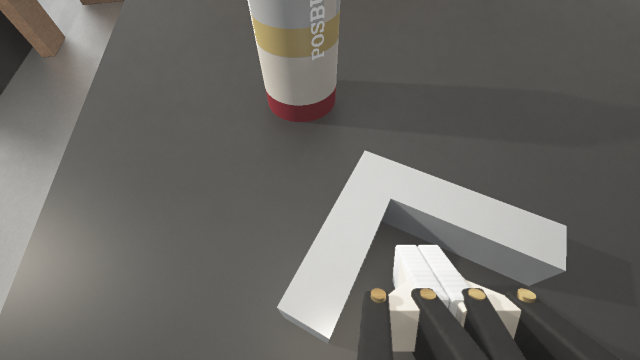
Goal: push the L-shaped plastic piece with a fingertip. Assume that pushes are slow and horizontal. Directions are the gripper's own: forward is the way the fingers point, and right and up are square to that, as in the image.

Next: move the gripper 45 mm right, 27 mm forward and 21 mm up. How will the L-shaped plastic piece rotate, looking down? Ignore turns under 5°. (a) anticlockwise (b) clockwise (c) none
a

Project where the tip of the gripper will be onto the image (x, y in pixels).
[492, 195]
